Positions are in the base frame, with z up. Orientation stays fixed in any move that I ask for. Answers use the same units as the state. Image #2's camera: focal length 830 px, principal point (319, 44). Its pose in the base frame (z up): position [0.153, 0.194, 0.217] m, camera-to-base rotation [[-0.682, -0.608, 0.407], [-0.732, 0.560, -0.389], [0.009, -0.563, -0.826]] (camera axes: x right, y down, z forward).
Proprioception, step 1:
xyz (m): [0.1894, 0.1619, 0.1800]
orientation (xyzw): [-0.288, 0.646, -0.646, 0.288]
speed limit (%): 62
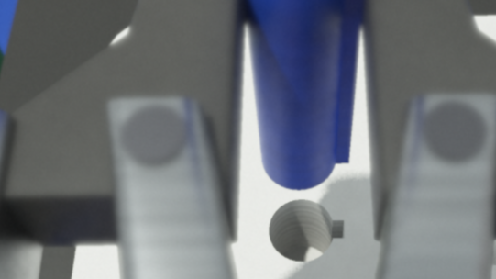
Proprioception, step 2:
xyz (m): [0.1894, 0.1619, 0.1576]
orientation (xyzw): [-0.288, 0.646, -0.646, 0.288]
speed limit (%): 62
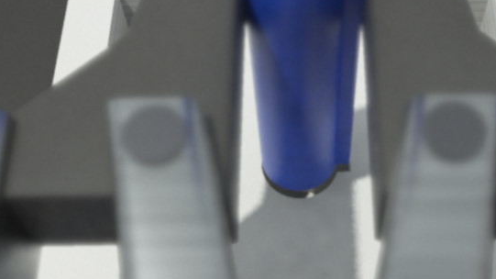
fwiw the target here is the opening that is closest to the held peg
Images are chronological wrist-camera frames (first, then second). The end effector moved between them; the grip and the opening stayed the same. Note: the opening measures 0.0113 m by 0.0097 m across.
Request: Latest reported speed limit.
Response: 62%
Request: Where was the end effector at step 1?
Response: [0.1894, 0.1619, 0.1800]
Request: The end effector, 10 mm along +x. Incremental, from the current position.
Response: [0.0100, 0.0000, 0.0000]
